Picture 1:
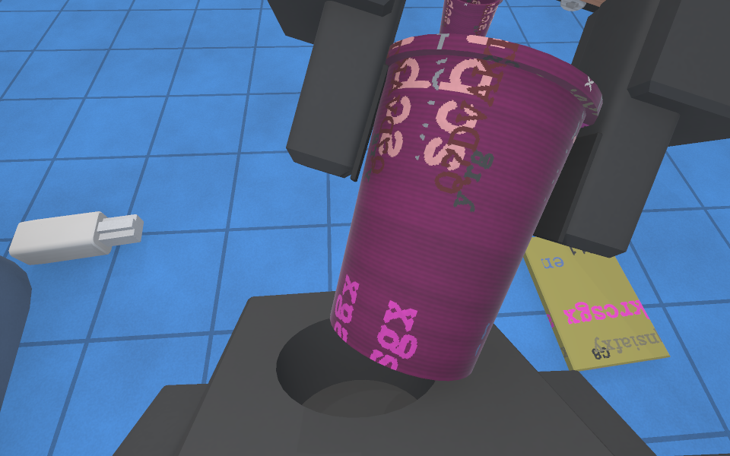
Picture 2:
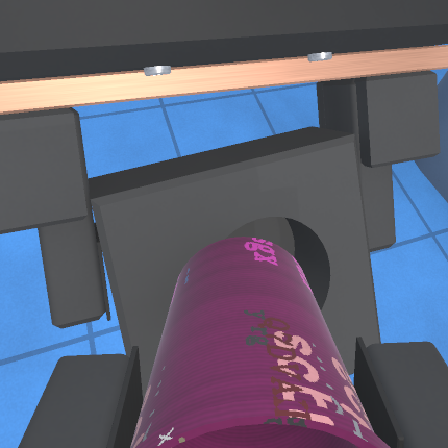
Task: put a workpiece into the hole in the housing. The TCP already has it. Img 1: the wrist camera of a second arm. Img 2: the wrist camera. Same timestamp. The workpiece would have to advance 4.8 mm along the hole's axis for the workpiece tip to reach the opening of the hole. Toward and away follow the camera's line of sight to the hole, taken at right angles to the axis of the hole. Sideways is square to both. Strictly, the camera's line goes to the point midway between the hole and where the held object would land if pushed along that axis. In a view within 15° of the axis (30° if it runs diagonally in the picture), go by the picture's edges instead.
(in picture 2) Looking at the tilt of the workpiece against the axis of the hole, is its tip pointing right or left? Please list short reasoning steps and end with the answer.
Tip at (241, 297)
30 mm back along its center line: (250, 422)
If it were straight, that would be at (312, 385)
The difference has a component of 71.8 px left
At about 7.23 px/mm, that's 71.8 / 7.23 = 9.9 mm
Its tail end leans asin(9.9 / 30) = 19° that way, so its tip points right
Answer: Right

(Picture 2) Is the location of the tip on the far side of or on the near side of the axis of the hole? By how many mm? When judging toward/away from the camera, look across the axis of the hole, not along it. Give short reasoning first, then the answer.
Picture 2: tip at (241, 297), hole at (268, 285)
Picture 1: tip at (400, 335), hole at (358, 354)
Let g be the gap along the axis, d the offset away from picture 2's camera, and s the offset to the right in picture 2
s ≈ -5.9 mm
In picture 2 it looks -2.4 mm out along the axis: 0.55 g + 0.83 d + 0.04 s = -2.4
In picture 1 it looks 3.0 mm out along the axis: 0.82 g + 0.48 d - 0.32 s = 3.0
Solving: g = 4.7 mm, d = -5.7 mm
Answer: 5.7 mm to the near side
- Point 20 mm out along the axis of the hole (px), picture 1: (355, 257)
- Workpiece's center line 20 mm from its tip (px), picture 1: (433, 234)
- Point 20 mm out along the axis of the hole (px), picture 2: (312, 330)
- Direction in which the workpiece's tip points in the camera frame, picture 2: [-0.04, -0.26, 0.96]
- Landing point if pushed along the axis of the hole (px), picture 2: (234, 287)
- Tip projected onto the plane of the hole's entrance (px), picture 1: (400, 357)

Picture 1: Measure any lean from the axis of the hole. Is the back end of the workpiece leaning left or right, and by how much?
Right, 18°

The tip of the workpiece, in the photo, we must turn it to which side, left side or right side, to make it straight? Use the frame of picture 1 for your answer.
right
